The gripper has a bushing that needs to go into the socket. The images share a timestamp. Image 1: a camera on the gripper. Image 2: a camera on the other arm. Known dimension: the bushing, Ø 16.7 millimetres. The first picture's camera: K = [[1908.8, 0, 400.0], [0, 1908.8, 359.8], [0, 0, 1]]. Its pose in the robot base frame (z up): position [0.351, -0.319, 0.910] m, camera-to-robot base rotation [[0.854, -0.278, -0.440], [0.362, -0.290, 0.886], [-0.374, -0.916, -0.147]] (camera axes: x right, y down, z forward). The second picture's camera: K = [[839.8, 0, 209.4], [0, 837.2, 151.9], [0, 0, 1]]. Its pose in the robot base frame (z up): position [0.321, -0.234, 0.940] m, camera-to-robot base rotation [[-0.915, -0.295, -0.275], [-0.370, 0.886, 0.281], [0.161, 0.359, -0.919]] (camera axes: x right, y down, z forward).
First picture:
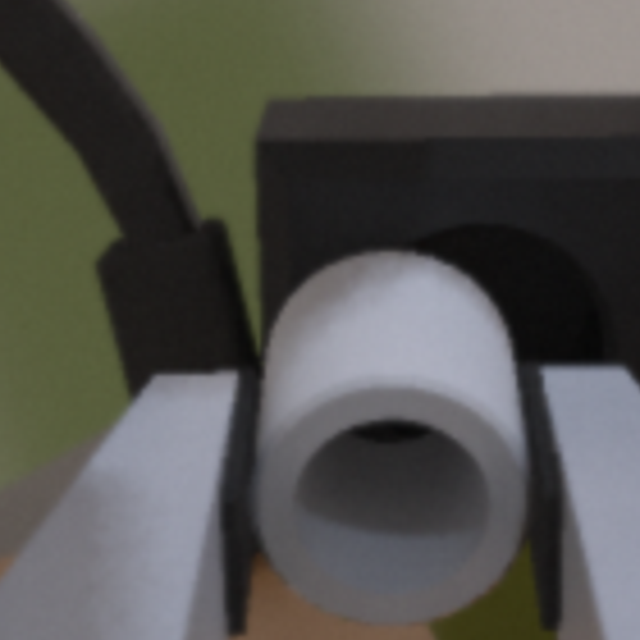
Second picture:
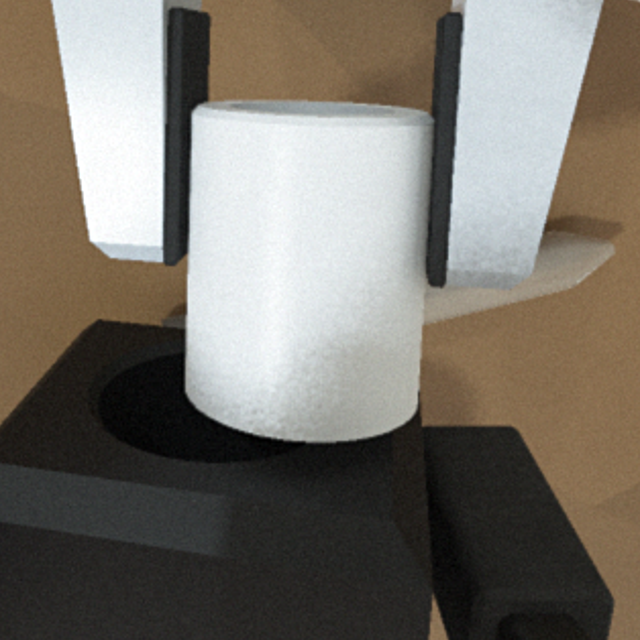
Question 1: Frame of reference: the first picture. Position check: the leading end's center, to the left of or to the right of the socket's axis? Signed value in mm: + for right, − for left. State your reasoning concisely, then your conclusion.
Leading end at (389, 366), socket at (481, 354)
Gap along the axis ≈ 0.8 mm
Pushed straight in, it lands at (389, 363)
Its miss has a component of 92.4 px left
Scale that way ≈ 14.58 px/mm
Offset = 92.4 / 14.58 = 6.3 mm
So: -6.3
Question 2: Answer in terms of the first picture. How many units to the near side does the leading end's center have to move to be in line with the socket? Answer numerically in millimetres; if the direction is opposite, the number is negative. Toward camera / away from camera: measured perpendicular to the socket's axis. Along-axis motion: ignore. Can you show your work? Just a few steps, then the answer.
The first picture: leading end at (389, 366), socket at (481, 354)
The second picture: leading end at (299, 388), socket at (213, 391)
Let g be the gap along the axis, d the offset away from the first picture's camera, and s the offset to the right in the first picture
s ≈ -6.3 mm
In the first picture it looks 0.1 mm out along the axis: 0.32 g + 0.94 d + 0.07 s = 0.1
In the second picture it looks 0.4 mm out along the axis: 0.88 g + 0.46 d + 0.07 s = 0.4
Solving: g = 0.8 mm, d = 0.3 mm
So: 0.3
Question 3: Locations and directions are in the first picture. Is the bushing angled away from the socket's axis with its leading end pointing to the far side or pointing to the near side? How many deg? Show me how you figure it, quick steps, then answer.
If it were straight, the bushing would be seen about 19° from end-on
It's seen about 24° from end-on
Its tail end leans 24 - 19 = 5° to the far side, so its leading end points to the near side
So: near side, 5°
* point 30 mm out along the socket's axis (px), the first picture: (504, 532)
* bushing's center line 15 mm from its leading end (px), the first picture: (391, 465)
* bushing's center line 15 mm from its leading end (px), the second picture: (308, 185)
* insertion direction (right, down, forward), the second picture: [-0.02, 0.98, 0.21]
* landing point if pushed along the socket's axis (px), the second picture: (299, 398)
